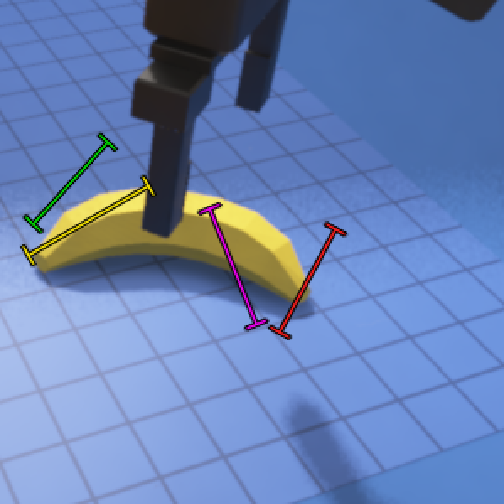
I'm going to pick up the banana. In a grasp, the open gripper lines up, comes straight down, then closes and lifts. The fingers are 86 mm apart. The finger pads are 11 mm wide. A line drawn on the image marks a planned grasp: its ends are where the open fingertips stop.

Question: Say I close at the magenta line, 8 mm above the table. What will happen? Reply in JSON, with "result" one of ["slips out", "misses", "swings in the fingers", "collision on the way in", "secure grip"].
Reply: {"result": "secure grip"}
